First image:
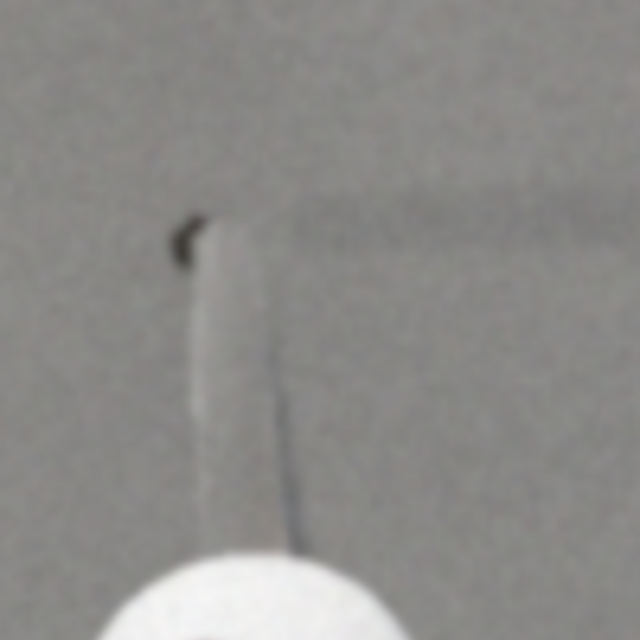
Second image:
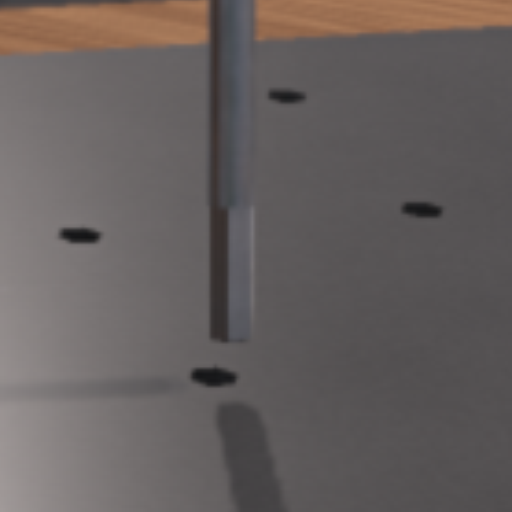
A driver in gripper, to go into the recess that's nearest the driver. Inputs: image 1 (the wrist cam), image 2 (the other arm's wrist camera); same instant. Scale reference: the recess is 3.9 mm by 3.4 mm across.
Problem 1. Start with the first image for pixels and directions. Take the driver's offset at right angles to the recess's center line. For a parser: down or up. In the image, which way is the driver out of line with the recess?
up
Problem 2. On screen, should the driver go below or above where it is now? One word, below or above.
below
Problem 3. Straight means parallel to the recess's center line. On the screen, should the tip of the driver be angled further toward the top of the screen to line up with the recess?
No
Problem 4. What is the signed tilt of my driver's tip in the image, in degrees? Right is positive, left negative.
10°
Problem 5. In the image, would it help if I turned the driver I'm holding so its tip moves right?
No
